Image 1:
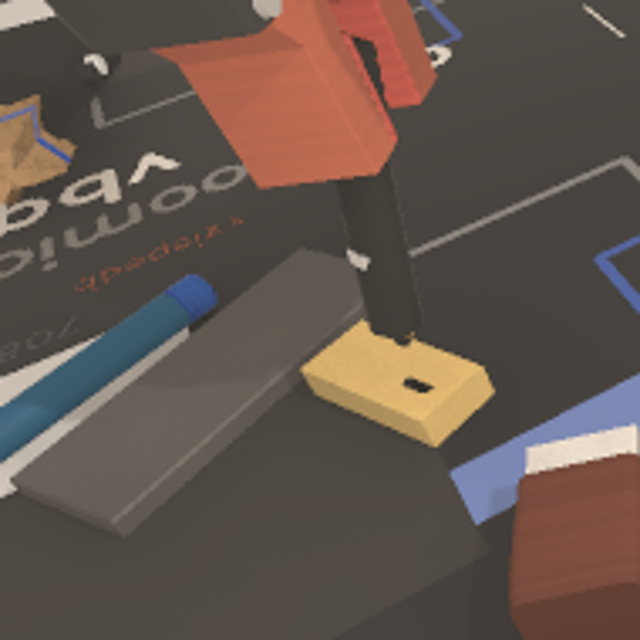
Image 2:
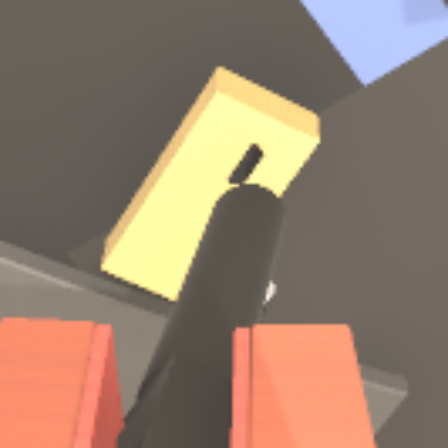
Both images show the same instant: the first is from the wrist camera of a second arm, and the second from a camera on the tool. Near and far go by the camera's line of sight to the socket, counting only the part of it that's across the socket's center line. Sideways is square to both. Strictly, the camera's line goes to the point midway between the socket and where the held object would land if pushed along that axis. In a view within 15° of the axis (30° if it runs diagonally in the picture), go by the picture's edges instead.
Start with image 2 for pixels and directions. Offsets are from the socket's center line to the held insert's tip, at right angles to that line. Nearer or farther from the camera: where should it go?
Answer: farther
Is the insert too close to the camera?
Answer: Yes.
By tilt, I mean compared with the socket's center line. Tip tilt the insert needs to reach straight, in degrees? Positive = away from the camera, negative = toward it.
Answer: -10°
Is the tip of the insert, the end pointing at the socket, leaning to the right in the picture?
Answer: Yes
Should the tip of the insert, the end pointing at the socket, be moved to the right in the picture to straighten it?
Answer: No
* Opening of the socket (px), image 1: x=417, y=385
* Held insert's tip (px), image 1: x=401, y=344
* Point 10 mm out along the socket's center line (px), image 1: x=397, y=350
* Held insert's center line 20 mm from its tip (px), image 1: x=381, y=258
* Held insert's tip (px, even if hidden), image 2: x=253, y=202
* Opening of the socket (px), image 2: x=246, y=165
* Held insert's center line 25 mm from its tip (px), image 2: x=223, y=292
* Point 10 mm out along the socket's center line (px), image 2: x=246, y=204
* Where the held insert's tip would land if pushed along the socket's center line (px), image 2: x=254, y=154
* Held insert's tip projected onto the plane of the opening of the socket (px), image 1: x=424, y=388
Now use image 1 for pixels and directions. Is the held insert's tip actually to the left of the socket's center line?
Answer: No
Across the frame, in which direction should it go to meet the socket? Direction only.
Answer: left
